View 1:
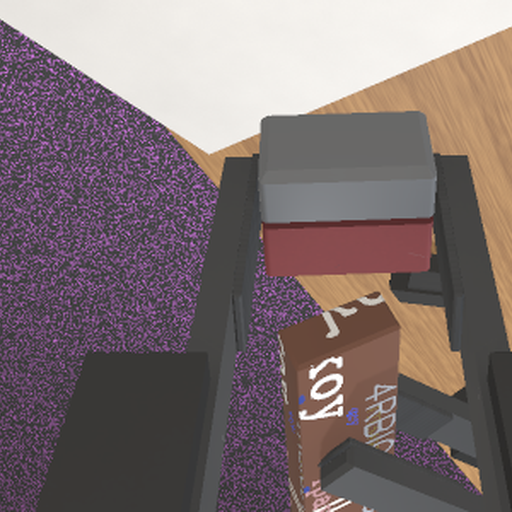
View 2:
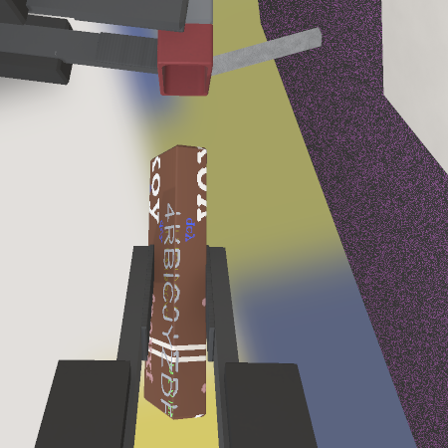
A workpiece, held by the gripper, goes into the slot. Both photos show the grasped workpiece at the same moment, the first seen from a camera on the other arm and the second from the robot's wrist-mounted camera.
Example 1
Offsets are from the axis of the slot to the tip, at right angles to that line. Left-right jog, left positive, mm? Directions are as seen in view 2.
-1.9 mm
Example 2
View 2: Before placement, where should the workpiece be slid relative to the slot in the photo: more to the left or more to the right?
It should be slid more to the right.
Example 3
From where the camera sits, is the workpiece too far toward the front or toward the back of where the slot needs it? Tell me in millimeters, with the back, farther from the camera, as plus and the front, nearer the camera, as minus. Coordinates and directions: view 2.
+1.4 mm
